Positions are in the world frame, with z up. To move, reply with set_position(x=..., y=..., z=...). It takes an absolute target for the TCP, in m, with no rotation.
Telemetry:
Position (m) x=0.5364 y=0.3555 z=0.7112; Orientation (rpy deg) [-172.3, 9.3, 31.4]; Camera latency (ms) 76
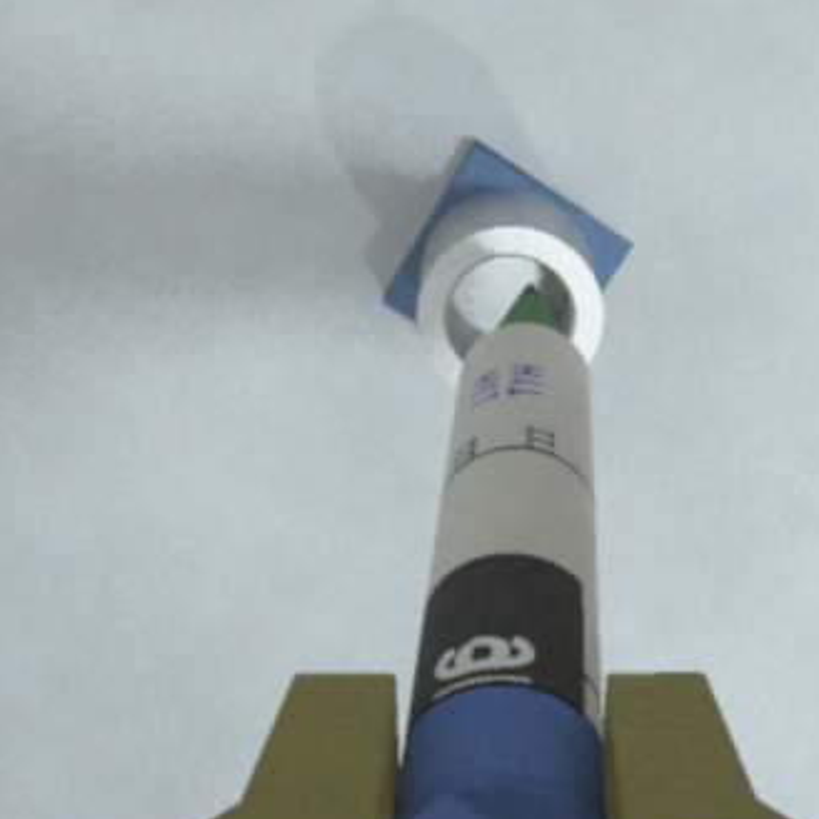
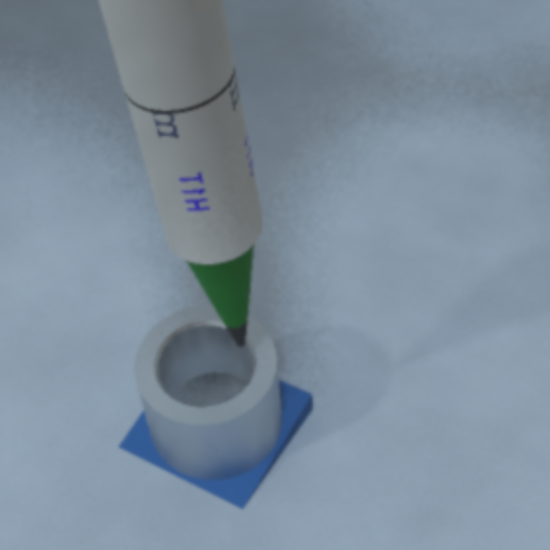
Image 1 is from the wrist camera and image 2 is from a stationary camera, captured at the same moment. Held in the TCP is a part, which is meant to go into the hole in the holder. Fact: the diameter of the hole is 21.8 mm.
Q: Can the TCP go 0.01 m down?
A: set_position(x=0.5364, y=0.3555, z=0.7012)
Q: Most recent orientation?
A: [-172.3, 9.3, 31.4]
